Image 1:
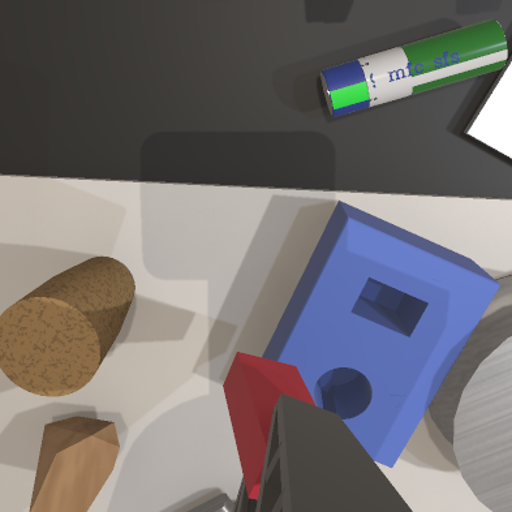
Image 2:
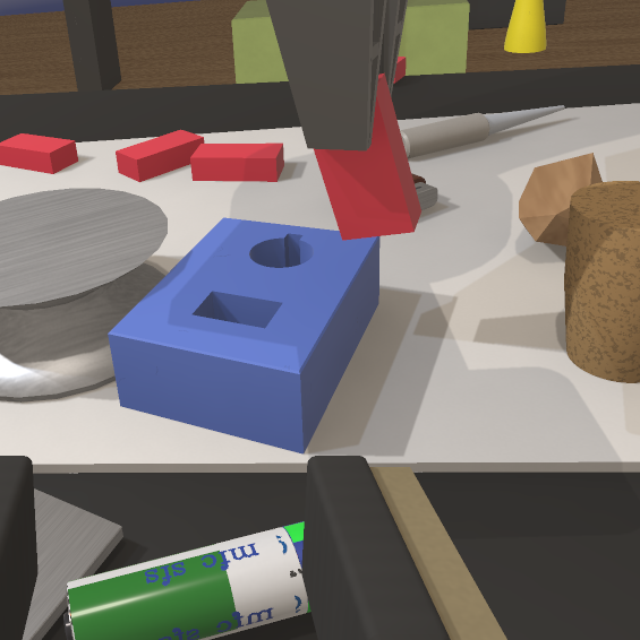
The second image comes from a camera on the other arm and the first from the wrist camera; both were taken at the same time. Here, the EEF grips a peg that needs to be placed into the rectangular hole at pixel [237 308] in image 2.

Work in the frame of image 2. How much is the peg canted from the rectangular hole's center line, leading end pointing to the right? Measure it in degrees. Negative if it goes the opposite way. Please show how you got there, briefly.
Leading end at (381, 225)
10 mm back along its center line: (371, 190)
If it were straight, that would be at (382, 189)
The difference has a component of 10.8 px to the left
At about 4.25 px/mm, that's 10.8 / 4.25 = 2.5 mm
Its tail end leans asin(2.5 / 10) = 14° that way, so its leading end points to the right
Answer: 14
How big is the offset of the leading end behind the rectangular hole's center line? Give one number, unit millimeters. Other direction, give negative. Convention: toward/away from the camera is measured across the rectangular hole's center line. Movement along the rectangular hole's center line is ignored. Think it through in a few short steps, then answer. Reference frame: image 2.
Image 2: leading end at (381, 225), rectangular hole at (237, 308)
Image 1: leading end at (260, 375), rectangular hole at (389, 307)
Let g be the gap along the axis, d the offset away from image 2's camera, and s the offset to the right in image 2
s ≈ 35.7 mm
In image 2 it looks 17.8 mm out along the axis: 0.85 g + 0.52 d - 0.06 s = 17.8
In image 1 it looks -39.5 mm across the axis (right is positive): -0.54 d - 0.84 s = -39.5
Solving: g = 12.7 mm, d = 17.6 mm
Answer: 17.6
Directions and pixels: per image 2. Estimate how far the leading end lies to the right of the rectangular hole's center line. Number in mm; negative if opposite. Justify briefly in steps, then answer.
Leading end at (381, 225), rectangular hole at (237, 308)
Gap along the axis ≈ 12.7 mm
Pushed straight in, it lands at (381, 270)
Its miss has a component of 145.1 px to the right
Scale that way ≈ 4.07 px/mm
Offset = 145.1 / 4.07 = 35.7 mm
Answer: 35.7
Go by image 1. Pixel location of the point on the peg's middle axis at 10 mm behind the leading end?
(268, 398)
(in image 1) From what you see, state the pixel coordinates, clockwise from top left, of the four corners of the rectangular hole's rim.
(368, 277), (428, 303), (409, 337), (350, 312)
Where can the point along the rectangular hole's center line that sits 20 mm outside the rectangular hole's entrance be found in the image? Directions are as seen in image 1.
(407, 342)
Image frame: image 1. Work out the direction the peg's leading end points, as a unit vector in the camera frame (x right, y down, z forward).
[-0.22, -0.23, 0.95]
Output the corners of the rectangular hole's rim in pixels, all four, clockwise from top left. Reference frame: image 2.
(212, 291), (282, 302), (265, 328), (191, 314)
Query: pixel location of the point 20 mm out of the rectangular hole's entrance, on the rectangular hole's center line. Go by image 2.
(231, 235)
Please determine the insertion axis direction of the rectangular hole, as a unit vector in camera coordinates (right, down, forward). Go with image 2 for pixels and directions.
[0.11, 0.90, 0.43]
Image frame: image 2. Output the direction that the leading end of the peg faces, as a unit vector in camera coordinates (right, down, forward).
[0.36, 0.86, 0.36]
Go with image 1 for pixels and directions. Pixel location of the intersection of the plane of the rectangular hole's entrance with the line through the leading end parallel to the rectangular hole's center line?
(261, 351)
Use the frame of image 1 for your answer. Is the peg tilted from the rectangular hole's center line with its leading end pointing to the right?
no
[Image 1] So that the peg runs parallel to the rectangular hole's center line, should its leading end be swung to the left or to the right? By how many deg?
right, 14°
